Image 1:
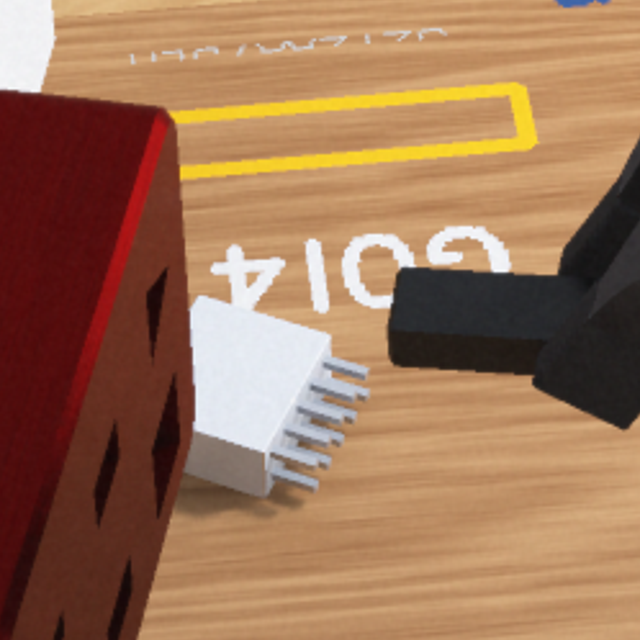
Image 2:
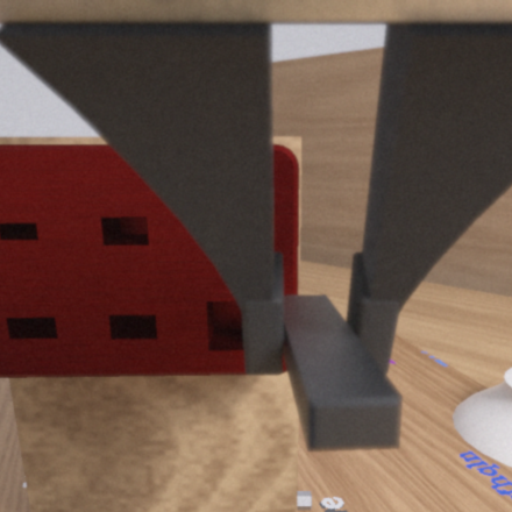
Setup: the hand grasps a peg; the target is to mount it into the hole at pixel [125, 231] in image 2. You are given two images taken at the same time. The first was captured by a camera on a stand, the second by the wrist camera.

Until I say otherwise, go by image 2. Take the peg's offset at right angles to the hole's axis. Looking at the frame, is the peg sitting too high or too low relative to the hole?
Too low

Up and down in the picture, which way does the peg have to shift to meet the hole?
Up

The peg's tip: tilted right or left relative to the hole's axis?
Left

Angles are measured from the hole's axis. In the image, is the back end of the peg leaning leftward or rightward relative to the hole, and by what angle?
Rightward, 2°

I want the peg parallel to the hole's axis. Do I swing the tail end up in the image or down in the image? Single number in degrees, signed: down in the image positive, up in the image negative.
3

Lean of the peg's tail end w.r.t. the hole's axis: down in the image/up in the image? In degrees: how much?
Up, 3 degrees
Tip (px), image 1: (392, 315)
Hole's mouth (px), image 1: (106, 473)
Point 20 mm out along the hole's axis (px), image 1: (278, 497)
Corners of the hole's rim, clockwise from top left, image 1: (115, 416), (119, 456), (97, 531), (93, 491)
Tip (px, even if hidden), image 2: (300, 309)
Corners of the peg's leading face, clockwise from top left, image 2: (278, 297), (322, 297), (321, 320), (278, 321)
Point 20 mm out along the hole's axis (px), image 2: (105, 243)
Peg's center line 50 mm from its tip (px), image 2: (338, 389)
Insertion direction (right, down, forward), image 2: [-0.03, -0.33, 0.94]
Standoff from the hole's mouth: 26 mm
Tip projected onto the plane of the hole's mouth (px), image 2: (293, 282)
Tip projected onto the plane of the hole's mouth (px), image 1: (188, 290)
